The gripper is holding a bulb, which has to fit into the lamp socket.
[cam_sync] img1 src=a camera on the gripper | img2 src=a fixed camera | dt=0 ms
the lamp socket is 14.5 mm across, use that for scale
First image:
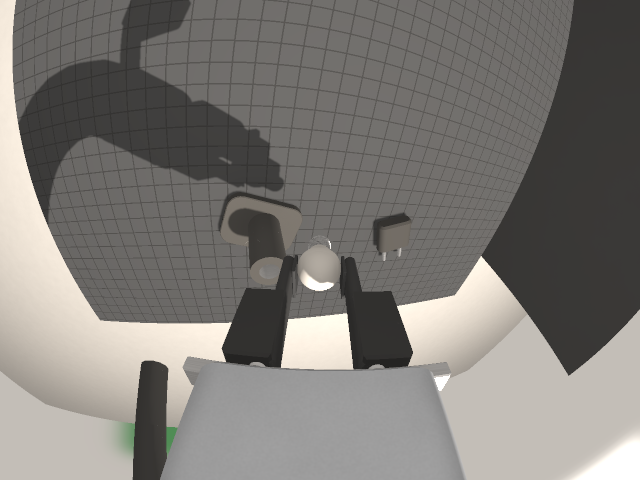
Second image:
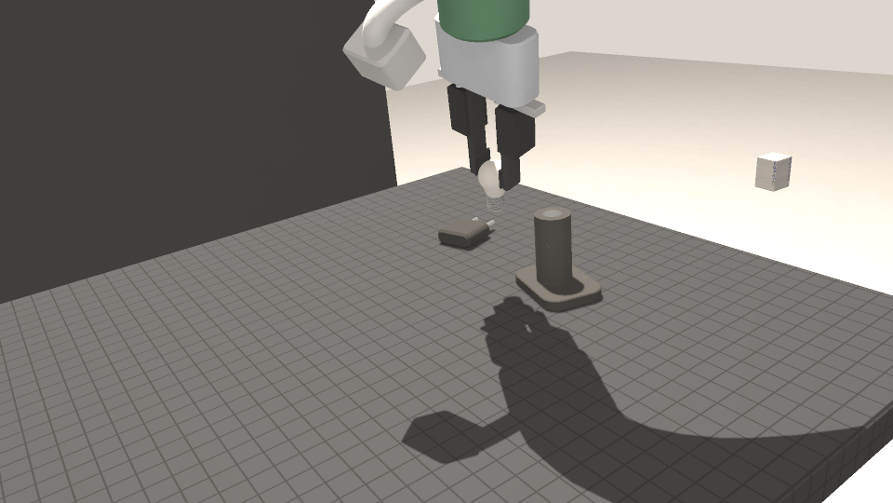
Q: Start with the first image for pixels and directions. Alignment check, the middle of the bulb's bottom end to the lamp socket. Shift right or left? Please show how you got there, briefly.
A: Leading end at [319, 244], lamp socket at [269, 271]
Gap along the axis ≈ 7.0 mm
Pushed straight in, it lands at [317, 238]
Its miss has a component of 54.2 px right
Scale that way ≈ 1.5 px/mm
Offset = 54.2 / 1.5 = 36.1 mm
Answer: left
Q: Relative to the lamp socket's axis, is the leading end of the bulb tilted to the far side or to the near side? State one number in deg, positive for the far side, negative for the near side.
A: 17
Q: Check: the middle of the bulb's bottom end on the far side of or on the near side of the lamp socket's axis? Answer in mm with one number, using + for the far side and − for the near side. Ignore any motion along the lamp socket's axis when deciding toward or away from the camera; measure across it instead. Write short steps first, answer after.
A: The first image: leading end at [319, 244], lamp socket at [269, 271]
The second image: leading end at [496, 206], lamp socket at [552, 213]
Let g be the gap along the axis, d the offset away from the first image's camera, and s the offset to the right in the first image
s ≈ 36.2 mm
In the first image it looks -12.4 mm out along the axis: 0.72 g + 0.69 d - 0.1 s = -12.4
In the second image it looks 7.3 mm out along the axis: 0.94 g + 0.3 d + 0.19 s = 7.3
Solving: g = 6.8 mm, d = -19.8 mm
Answer: -19.8
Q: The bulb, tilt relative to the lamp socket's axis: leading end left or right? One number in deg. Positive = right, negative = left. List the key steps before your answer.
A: Leading end at [319, 244]
30 mm back along its center line: [319, 269]
If it were straight, that would be at [332, 279]
The difference has a component of 11.6 px left
At about 1.86 px/mm, that's 11.6 / 1.86 = 6.2 mm
Its tail end leans asin(6.2 / 30) = 12° that way, so its leading end points right
Answer: 12
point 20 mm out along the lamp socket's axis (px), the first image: [272, 293]
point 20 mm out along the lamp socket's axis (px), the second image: [551, 187]
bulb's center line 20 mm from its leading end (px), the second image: [494, 185]
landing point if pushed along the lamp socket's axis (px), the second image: [496, 214]
